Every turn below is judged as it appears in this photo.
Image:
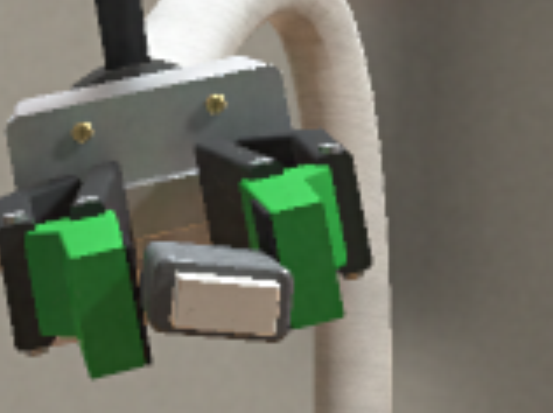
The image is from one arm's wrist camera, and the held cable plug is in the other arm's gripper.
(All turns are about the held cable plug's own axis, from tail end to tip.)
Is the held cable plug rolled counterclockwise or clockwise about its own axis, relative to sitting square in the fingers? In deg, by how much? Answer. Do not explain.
clockwise, 18°
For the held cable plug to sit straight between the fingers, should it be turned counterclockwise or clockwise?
counterclockwise
